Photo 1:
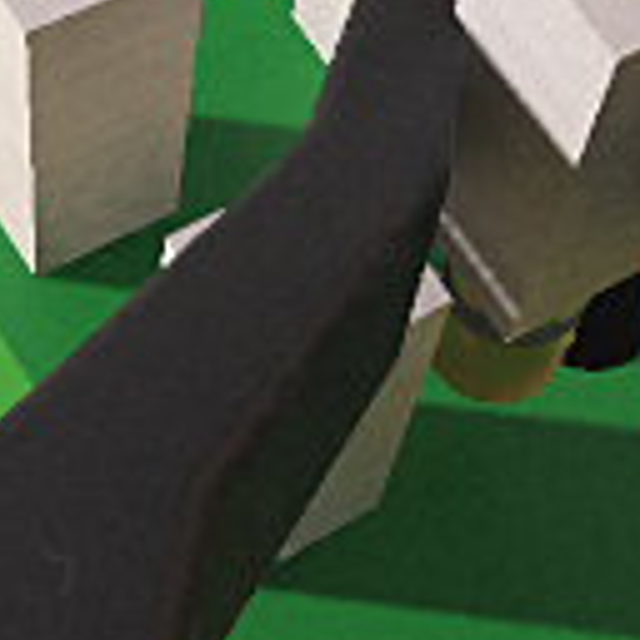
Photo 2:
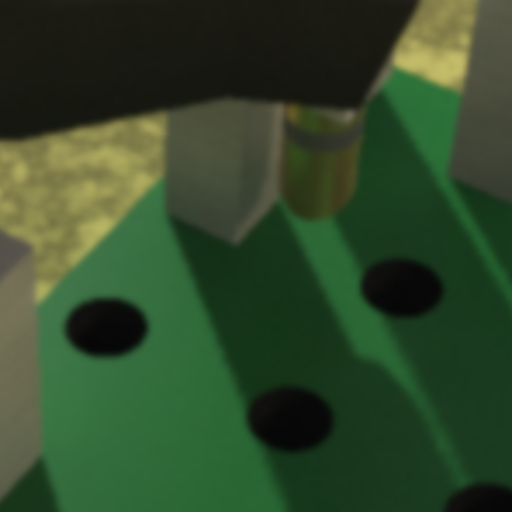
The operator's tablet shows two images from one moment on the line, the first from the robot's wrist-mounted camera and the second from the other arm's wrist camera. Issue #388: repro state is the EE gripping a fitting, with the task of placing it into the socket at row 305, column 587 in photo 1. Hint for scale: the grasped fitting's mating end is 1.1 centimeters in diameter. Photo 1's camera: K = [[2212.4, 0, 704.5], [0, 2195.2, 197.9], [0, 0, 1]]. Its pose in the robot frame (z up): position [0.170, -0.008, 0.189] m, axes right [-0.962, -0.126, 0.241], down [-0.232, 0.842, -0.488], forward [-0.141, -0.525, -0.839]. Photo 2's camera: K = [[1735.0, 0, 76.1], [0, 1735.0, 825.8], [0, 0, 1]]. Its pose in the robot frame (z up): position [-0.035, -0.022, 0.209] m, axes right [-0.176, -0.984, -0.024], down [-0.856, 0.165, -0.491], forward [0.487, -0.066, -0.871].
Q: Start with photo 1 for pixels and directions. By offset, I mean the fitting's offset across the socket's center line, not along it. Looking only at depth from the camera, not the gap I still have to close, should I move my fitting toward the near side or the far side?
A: Toward the far side.
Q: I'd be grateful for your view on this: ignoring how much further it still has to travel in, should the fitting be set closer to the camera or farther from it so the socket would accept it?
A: farther
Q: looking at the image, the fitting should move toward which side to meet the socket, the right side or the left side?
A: the right side
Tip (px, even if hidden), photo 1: x=487, y=357
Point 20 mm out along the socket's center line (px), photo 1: x=637, y=193
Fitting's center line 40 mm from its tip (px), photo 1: x=587, y=90
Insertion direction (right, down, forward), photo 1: [-0.24, 0.49, 0.84]
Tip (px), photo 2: x=313, y=202
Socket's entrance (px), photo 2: x=401, y=287
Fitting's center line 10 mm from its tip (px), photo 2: x=320, y=145
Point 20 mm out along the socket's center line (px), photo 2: x=421, y=178
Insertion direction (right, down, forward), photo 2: [0.02, 0.49, 0.87]
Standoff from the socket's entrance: 10.9 mm
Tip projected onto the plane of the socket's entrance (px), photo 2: x=306, y=260
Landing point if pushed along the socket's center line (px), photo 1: x=466, y=412
